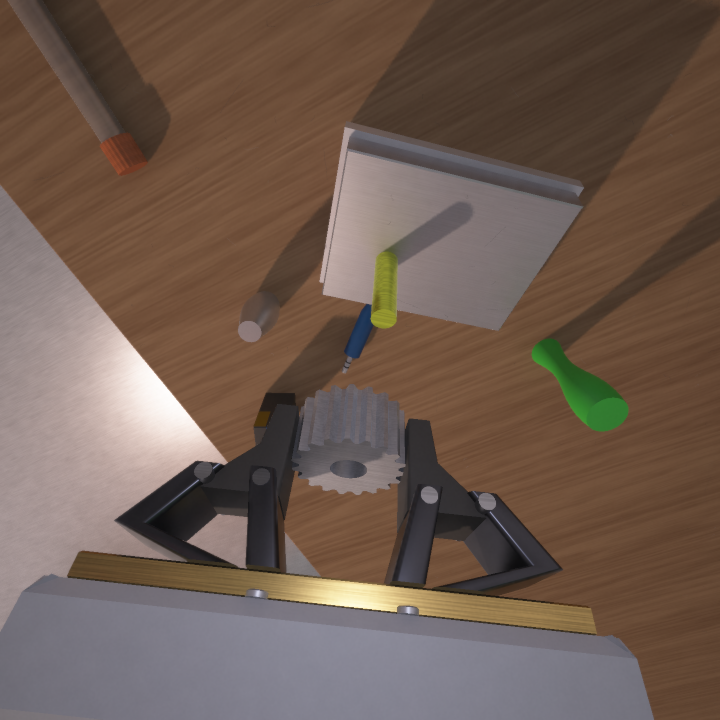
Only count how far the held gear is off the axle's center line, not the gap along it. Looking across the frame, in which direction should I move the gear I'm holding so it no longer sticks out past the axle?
To the right.
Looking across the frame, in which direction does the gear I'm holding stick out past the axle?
To the left.
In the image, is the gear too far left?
Yes
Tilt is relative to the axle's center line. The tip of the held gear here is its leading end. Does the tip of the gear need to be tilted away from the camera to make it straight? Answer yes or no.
no
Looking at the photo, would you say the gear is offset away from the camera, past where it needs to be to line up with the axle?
No
